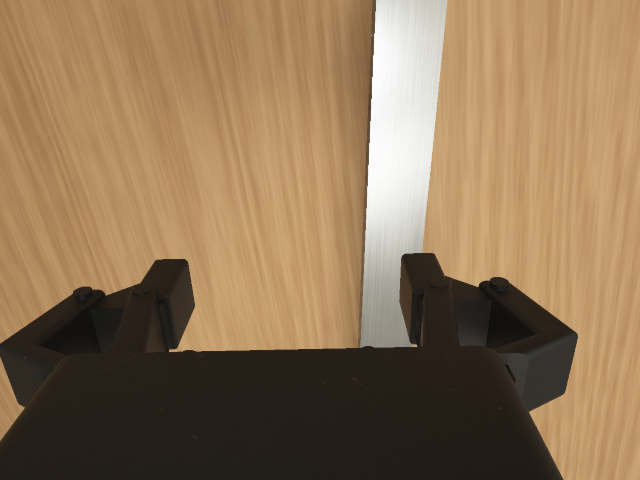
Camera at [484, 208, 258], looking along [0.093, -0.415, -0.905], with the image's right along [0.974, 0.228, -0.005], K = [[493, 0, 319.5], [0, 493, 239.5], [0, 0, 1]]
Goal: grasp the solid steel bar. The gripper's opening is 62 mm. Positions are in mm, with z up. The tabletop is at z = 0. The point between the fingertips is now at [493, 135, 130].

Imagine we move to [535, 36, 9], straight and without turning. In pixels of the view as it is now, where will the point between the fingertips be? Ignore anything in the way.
[338, 332]

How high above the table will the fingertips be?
9 mm

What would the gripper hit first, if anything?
The solid steel bar
